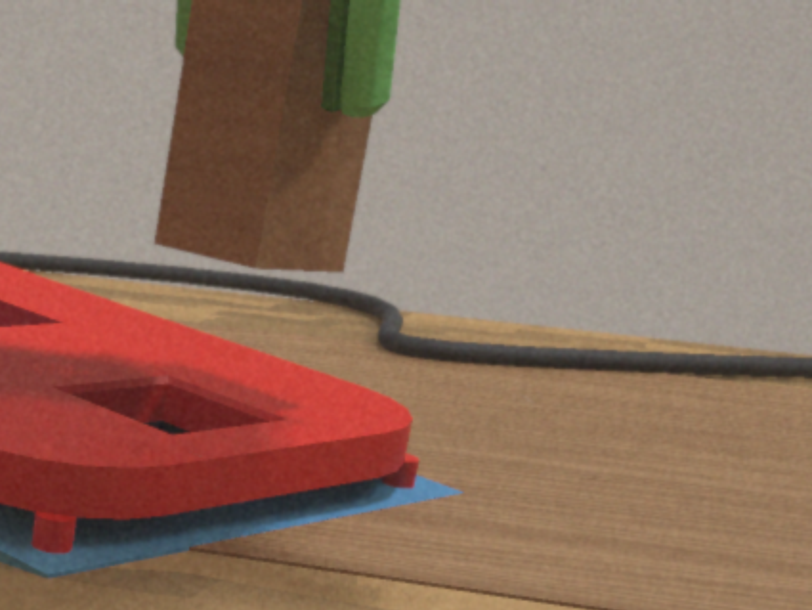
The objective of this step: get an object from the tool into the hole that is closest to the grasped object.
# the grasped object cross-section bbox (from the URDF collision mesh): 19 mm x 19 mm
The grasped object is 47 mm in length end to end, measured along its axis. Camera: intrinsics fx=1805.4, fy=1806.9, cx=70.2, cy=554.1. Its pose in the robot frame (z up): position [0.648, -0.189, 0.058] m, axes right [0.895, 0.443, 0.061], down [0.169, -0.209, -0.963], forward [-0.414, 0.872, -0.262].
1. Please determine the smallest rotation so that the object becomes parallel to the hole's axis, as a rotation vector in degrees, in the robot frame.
[4, 1, 0]
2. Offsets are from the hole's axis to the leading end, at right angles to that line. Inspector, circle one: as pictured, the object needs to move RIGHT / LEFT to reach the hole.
Left
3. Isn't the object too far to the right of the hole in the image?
Yes
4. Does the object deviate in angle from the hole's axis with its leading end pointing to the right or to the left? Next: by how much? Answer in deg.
0°
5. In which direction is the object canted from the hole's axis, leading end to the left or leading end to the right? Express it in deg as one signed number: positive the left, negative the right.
0
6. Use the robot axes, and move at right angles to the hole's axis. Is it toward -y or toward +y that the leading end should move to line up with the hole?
-y
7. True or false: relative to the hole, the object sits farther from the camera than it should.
True
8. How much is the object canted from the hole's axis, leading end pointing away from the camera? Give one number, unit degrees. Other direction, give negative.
-4
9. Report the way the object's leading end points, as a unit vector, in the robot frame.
[-0.08, -0.03, -1.00]
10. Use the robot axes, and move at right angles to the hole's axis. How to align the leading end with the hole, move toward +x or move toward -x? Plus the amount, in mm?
-x, 4 mm
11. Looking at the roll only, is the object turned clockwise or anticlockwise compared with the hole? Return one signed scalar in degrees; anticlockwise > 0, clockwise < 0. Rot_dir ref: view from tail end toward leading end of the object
0
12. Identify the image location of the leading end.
(248, 258)
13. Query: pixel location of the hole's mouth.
(170, 403)
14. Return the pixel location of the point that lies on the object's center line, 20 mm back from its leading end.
(273, 113)
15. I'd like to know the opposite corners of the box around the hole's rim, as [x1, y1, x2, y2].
[61, 377, 278, 432]
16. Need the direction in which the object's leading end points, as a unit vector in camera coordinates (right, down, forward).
[-0.15, 0.95, 0.26]
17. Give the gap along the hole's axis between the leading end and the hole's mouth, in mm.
20 mm
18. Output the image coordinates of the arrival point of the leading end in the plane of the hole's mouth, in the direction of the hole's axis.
(225, 396)
